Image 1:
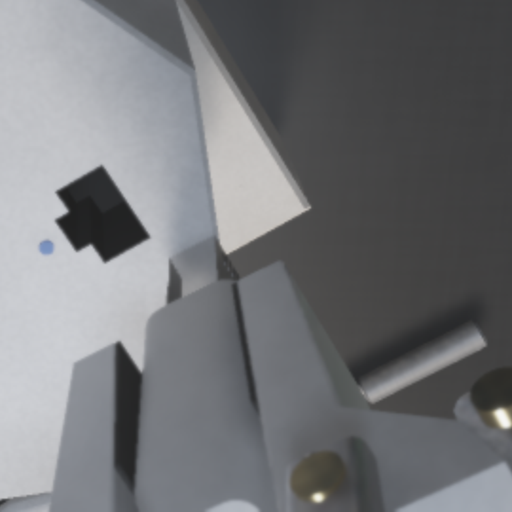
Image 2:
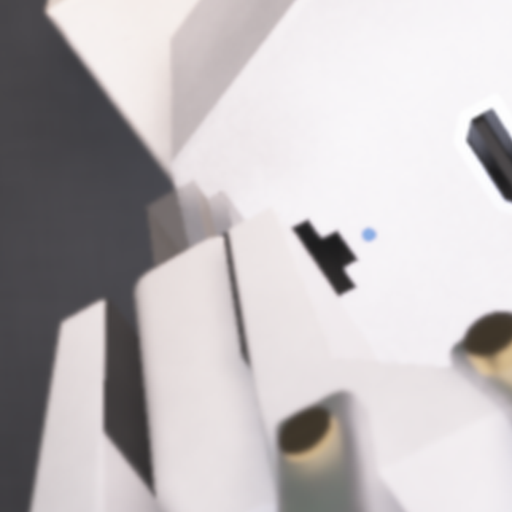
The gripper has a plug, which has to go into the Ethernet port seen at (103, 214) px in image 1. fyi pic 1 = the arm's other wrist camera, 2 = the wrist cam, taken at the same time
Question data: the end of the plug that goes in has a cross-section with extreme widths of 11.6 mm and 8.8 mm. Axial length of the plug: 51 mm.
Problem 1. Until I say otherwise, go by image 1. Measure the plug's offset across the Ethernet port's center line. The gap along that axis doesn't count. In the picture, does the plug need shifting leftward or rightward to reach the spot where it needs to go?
It needs shifting leftward.

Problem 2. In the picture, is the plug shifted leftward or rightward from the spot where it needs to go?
It's shifted rightward.

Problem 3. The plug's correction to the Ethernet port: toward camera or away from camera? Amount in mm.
Toward camera, 9.9 mm.

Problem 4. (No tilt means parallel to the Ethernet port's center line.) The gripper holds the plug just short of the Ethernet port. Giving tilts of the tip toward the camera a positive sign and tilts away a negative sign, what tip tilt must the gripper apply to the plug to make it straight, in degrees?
+2°

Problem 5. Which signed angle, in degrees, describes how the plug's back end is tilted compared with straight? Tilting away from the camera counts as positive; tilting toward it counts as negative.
-2°

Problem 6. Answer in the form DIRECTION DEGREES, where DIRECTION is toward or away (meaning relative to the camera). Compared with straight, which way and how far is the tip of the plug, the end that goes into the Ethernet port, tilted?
away 2

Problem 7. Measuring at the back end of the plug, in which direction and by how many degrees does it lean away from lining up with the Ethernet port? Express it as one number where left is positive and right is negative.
+5°

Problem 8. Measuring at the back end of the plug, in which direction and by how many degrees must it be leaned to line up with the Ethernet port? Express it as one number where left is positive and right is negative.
-5°
